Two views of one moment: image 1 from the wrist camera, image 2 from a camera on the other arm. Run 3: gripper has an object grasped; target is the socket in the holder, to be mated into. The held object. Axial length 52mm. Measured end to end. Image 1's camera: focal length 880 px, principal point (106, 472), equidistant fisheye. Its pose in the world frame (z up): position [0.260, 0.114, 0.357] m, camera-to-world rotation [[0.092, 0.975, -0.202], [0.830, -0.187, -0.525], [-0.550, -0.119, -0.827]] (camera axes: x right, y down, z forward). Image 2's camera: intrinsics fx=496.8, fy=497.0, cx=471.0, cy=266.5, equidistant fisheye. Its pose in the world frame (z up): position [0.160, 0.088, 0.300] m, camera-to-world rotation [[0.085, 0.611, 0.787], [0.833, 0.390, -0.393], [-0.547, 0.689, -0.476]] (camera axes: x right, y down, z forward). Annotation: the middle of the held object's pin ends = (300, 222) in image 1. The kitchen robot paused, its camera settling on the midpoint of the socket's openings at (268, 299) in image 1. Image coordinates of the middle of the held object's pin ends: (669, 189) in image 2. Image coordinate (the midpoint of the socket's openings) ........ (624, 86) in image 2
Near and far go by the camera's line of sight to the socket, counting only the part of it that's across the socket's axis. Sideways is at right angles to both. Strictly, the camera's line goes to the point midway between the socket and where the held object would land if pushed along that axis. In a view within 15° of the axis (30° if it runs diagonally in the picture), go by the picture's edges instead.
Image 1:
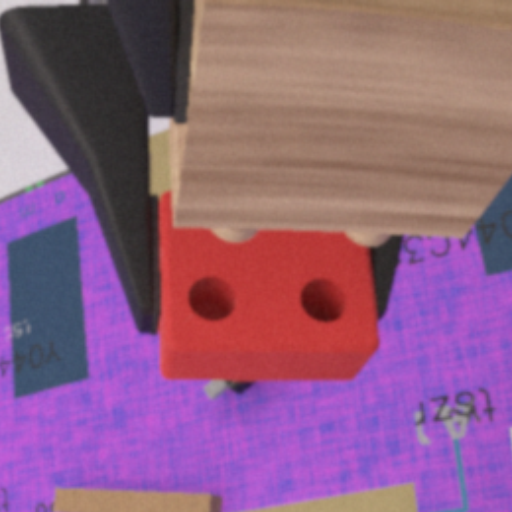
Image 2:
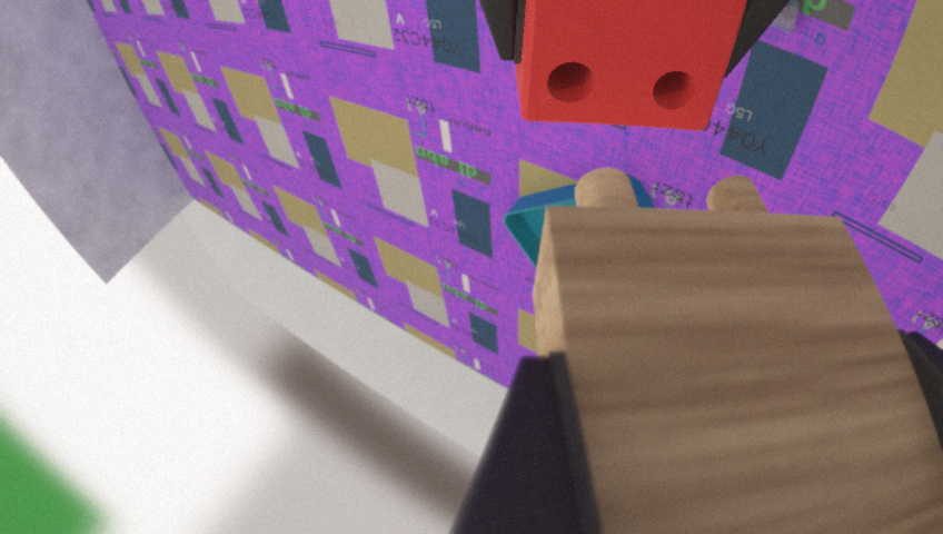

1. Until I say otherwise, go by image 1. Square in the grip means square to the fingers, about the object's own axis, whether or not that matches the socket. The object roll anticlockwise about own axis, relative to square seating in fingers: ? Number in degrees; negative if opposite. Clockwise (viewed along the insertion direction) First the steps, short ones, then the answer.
Across its leading end, its midline runs from (207, 220) to (389, 226)
Square in the fingers, that would run from (207, 220) to (389, 226)
So it's rolled about 0°
Final answer: 0
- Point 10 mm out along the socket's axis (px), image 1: (279, 273)
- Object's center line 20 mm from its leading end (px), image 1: (332, 144)
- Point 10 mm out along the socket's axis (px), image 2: (638, 118)
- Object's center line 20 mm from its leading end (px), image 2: (713, 314)
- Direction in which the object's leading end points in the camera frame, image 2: [0.00, -0.78, 0.63]
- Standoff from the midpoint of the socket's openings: 26.7 mm
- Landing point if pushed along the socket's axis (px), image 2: (624, 85)
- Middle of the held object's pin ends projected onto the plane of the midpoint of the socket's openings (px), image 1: (269, 298)
